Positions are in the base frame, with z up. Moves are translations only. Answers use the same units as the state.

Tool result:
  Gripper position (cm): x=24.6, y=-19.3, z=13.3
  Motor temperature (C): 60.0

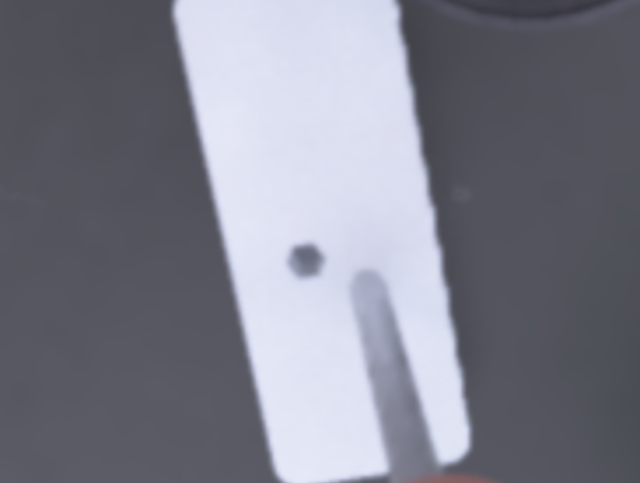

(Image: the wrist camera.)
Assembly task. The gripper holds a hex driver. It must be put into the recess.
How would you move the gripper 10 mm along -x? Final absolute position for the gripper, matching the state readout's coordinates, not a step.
x=23.6, y=-19.3, z=13.3
